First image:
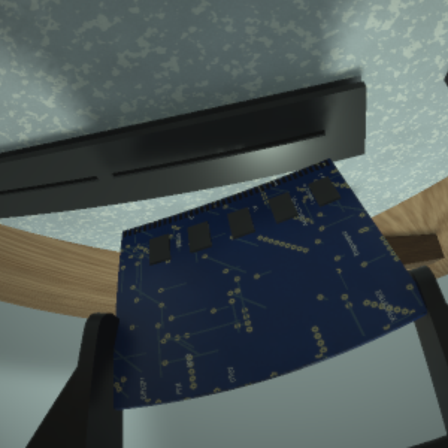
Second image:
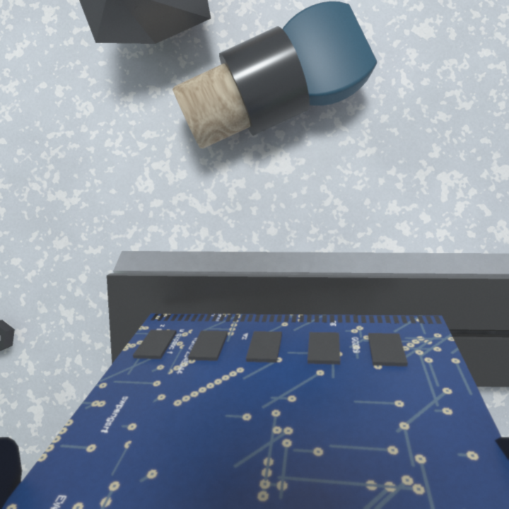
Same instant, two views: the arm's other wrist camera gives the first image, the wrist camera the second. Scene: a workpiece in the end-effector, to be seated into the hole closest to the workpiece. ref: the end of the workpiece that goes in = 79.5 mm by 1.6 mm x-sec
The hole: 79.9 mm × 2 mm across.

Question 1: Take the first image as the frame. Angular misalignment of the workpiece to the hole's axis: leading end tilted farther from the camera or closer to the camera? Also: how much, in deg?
farther, 15 degrees

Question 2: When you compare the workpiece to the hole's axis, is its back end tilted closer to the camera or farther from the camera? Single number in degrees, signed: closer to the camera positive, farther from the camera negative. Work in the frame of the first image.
15

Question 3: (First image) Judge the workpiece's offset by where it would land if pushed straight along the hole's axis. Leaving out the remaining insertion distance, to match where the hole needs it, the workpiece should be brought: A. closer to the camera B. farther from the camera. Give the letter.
A

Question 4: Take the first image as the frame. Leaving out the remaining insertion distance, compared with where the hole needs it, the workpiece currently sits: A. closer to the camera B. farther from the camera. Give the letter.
B

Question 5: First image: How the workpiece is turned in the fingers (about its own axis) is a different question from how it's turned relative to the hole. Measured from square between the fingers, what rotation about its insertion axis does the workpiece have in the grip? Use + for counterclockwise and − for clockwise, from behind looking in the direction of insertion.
5°

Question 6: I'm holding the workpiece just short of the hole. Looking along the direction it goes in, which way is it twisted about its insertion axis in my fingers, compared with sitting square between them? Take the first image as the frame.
Counterclockwise

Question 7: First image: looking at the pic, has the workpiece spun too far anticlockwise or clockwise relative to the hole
anticlockwise

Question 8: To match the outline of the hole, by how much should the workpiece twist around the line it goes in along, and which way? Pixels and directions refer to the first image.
Clockwise, 4°.

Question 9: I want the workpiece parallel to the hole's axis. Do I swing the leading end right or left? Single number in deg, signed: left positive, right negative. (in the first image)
-5

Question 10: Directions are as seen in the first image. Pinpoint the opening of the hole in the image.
(213, 156)

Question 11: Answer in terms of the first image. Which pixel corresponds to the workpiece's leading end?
(224, 199)

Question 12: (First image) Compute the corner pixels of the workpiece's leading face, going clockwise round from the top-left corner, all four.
(126, 229), (325, 159), (325, 162), (128, 232)

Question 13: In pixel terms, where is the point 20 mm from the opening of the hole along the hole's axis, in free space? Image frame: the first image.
(216, 202)

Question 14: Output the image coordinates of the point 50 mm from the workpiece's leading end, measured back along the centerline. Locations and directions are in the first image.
(253, 318)

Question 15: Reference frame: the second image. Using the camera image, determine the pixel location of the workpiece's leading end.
(286, 316)

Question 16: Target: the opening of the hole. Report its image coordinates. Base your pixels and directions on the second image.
(286, 331)

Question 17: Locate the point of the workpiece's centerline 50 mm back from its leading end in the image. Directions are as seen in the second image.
(257, 480)

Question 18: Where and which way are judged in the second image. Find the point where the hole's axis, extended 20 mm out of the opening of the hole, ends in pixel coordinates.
(290, 359)

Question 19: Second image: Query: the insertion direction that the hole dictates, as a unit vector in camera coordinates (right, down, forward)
[0.04, -0.16, 0.99]

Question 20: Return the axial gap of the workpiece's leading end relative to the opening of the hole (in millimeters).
12.5 mm

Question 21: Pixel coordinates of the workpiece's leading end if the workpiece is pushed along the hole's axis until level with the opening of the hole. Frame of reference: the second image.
(284, 303)

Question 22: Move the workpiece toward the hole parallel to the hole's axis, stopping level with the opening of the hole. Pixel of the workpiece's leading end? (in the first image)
(222, 172)

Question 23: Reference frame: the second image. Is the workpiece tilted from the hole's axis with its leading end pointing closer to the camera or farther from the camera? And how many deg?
closer, 12 degrees

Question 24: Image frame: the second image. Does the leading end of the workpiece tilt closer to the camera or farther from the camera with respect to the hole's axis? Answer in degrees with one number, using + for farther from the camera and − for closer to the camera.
-12
